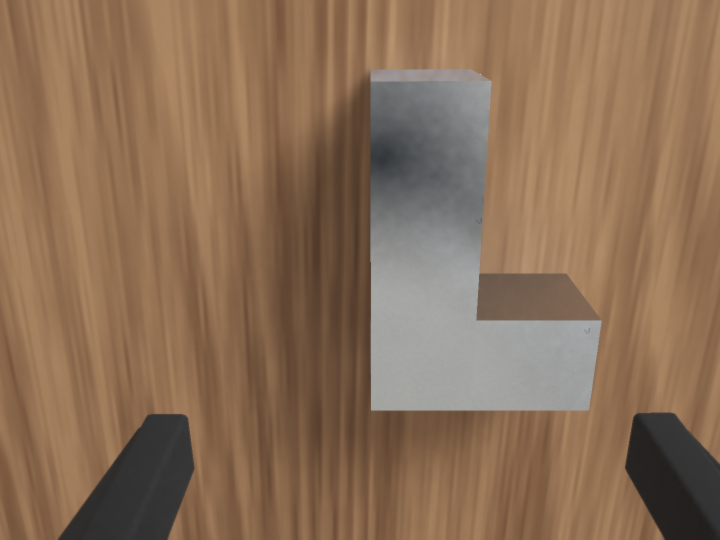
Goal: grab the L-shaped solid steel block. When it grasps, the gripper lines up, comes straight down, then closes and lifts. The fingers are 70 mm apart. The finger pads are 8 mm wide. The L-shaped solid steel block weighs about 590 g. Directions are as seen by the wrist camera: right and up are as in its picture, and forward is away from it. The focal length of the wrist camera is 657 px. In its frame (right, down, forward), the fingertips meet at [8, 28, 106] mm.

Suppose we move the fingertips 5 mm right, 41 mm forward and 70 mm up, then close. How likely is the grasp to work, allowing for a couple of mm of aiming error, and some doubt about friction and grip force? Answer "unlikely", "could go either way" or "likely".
could go either way
